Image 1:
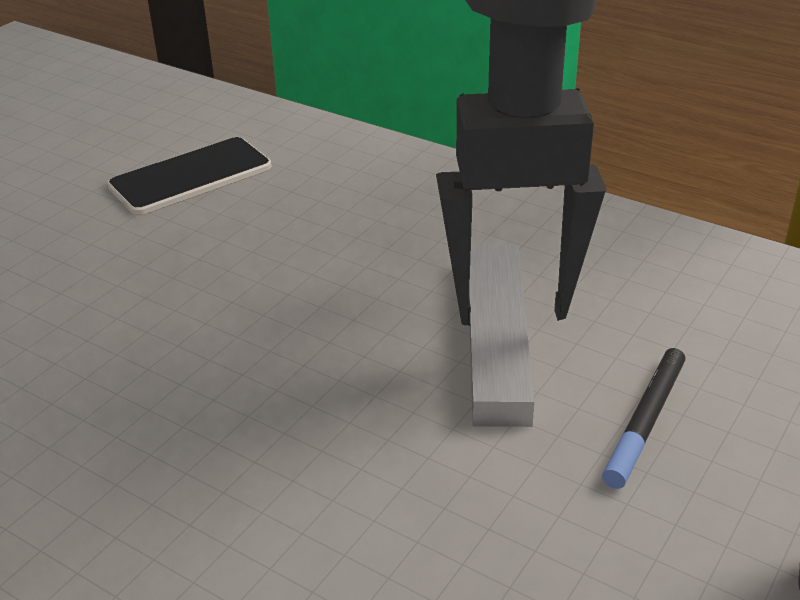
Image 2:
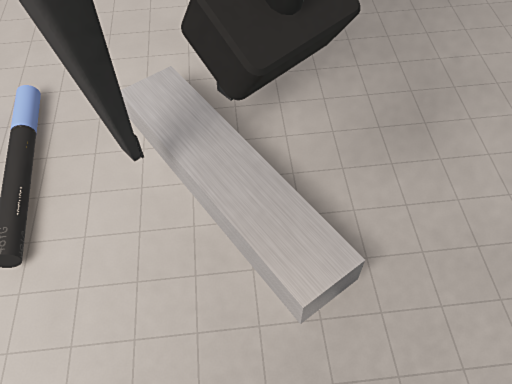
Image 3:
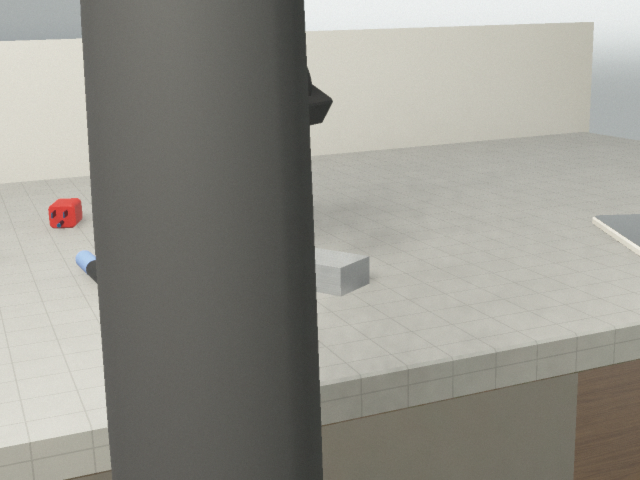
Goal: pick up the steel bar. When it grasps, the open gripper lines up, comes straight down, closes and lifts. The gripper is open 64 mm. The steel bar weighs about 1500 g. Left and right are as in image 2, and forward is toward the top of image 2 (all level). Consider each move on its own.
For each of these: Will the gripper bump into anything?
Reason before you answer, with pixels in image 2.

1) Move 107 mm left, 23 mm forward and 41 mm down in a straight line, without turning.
Path of the gripper's tip: (182, 122) to (42, 141)
Height above the table: 43 mm to 2 mm
After 55 mm, a finger hits the steel bar at (146, 102).
Answer: Yes

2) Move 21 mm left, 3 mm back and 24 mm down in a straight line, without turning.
Path of the gripper's tip: (182, 122) to (155, 152)
Height above the table: 43 mm to 18 mm
After 26 mm, a finger hits the steel bar at (194, 115).
Answer: Yes
